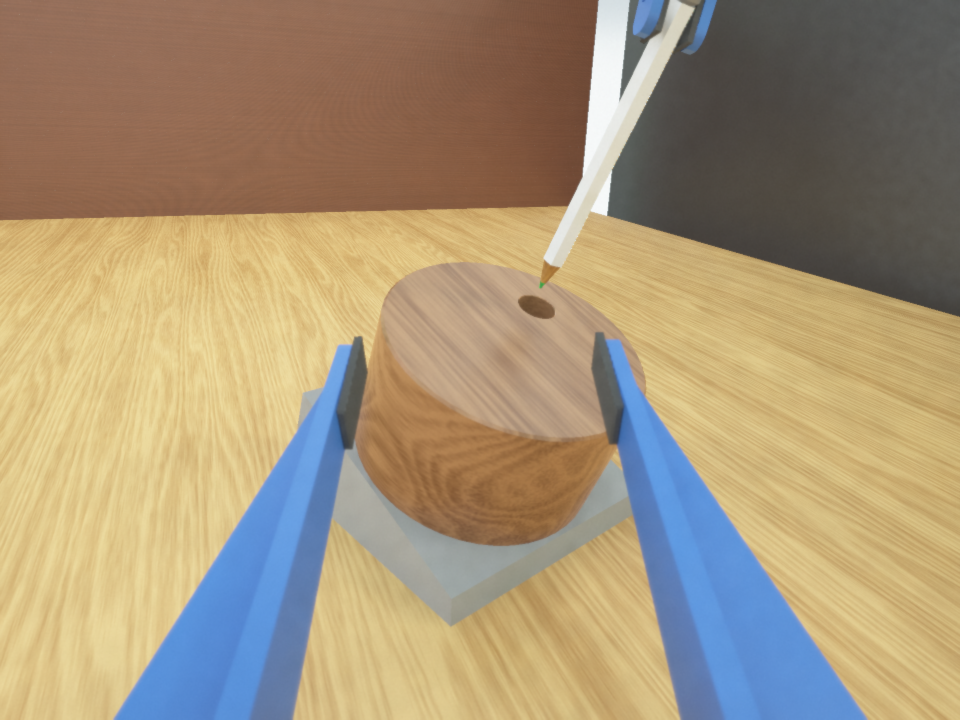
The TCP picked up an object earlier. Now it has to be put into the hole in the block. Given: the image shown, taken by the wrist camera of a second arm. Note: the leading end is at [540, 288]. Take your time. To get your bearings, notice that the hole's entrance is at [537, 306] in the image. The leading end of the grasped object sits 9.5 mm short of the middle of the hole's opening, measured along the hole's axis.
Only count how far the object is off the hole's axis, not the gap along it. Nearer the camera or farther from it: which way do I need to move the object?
Farther from it.
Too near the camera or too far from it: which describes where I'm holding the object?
Too near the camera.
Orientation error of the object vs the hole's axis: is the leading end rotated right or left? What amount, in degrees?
Left, 4 degrees
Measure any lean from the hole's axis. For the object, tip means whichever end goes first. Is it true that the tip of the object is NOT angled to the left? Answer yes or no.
no
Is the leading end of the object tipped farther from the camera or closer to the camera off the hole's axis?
Farther
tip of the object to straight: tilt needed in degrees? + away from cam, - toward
-2°
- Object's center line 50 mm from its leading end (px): [609, 149]
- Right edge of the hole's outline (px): [555, 313]
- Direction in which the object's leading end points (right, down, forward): [-0.33, 0.71, 0.62]
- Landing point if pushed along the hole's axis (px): [530, 311]
